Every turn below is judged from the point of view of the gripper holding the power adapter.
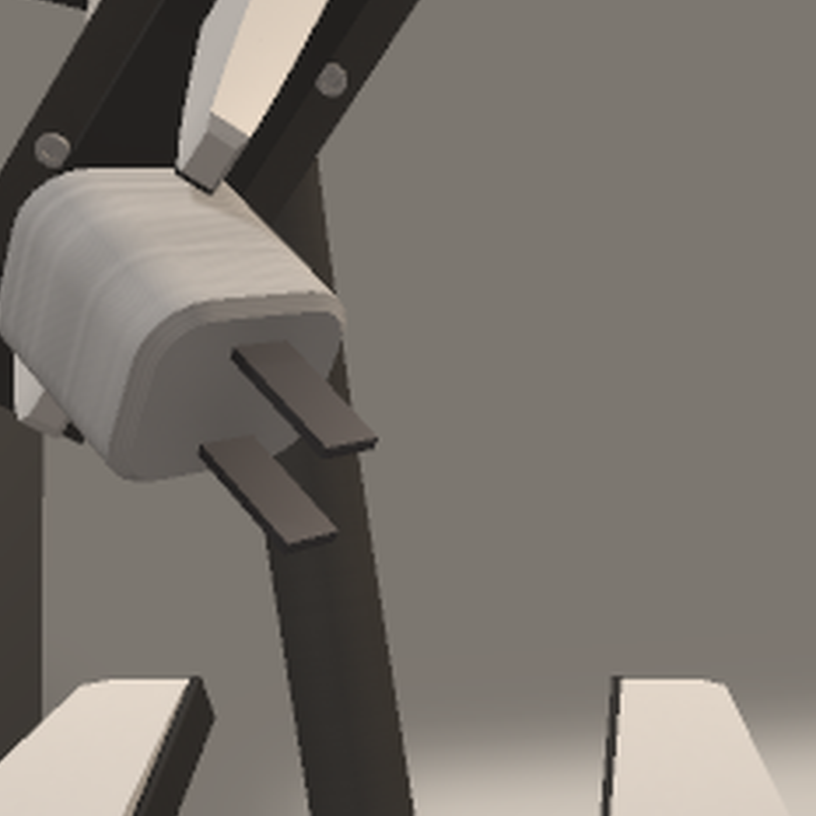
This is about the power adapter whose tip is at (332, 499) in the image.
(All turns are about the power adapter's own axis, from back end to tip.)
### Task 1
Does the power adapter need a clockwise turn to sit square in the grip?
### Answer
no
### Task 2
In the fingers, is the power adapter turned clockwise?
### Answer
yes
